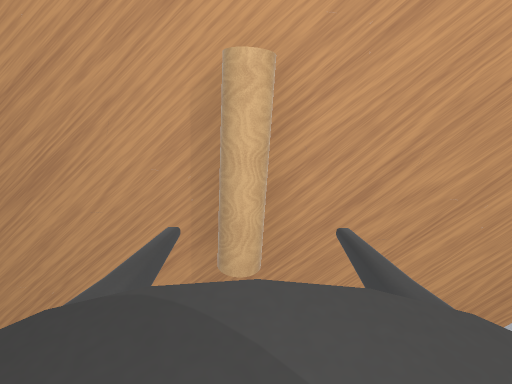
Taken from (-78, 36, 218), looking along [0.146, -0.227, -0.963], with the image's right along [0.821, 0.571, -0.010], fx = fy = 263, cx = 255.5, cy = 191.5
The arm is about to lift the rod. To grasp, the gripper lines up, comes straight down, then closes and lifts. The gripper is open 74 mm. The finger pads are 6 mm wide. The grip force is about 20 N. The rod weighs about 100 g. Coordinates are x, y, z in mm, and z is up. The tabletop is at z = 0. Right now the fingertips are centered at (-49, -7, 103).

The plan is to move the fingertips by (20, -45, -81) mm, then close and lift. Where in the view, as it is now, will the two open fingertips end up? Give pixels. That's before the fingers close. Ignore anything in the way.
(201, 244) and (291, 245)

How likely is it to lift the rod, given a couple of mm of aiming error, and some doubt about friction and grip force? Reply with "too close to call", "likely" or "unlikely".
likely

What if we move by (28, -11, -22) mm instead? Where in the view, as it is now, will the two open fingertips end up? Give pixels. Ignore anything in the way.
(223, 254) and (350, 255)

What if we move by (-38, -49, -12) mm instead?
(79, 254) and (216, 255)

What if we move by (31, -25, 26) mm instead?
(195, 341) and (373, 343)

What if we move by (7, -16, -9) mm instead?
(180, 254) and (321, 255)

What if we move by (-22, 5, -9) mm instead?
(151, 192) and (301, 193)

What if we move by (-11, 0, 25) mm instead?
(136, 243) and (332, 244)

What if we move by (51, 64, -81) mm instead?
(314, 158) and (414, 158)

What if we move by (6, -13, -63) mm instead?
(203, 213) and (306, 214)
